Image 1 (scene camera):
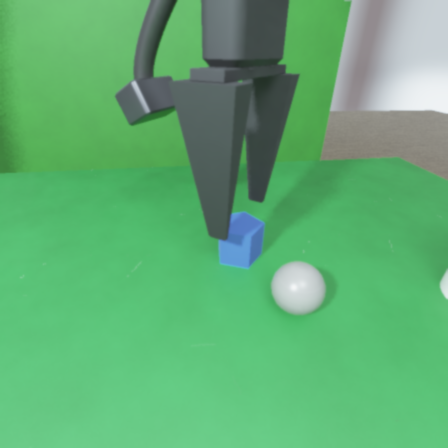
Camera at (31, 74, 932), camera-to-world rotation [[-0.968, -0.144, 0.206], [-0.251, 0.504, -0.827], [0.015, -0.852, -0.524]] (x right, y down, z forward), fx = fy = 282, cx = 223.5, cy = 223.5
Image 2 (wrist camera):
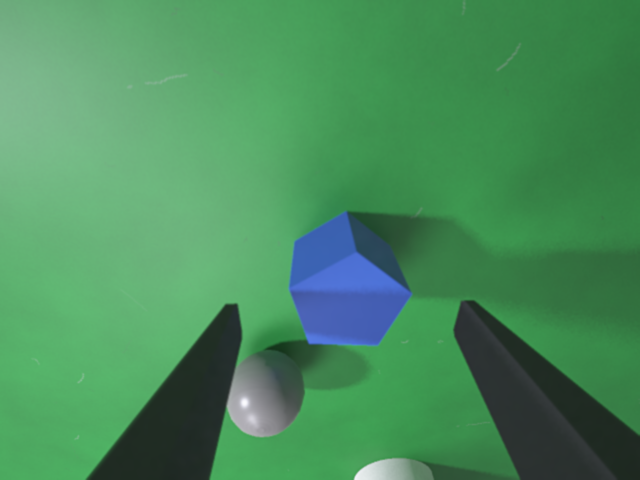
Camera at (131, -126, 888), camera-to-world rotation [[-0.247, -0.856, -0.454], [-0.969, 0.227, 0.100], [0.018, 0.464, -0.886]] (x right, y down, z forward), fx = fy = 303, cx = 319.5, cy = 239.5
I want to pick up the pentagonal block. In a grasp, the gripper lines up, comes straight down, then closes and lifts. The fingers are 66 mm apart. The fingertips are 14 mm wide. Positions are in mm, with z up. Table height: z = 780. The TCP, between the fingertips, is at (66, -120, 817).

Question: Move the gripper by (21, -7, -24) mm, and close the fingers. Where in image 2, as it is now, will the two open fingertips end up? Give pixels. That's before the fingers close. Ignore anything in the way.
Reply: (251, 219) and (444, 218)

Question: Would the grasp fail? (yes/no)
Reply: yes

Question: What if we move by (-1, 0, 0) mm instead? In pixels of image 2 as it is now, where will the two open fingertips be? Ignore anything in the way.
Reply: (242, 321) and (457, 318)
